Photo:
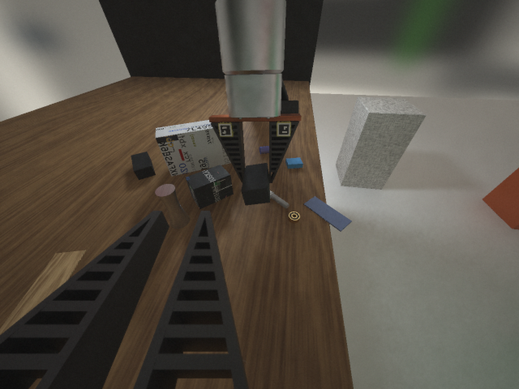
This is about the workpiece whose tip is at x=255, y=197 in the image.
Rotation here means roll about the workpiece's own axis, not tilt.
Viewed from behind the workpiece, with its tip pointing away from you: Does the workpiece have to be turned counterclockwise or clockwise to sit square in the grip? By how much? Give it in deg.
Counterclockwise, 8°
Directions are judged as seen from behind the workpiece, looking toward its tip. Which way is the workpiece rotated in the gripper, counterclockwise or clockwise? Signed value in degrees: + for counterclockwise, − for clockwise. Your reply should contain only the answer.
-8
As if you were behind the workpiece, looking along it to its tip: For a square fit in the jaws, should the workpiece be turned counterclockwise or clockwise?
Counterclockwise
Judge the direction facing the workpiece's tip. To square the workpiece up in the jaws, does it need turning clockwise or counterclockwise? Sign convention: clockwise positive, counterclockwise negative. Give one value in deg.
8
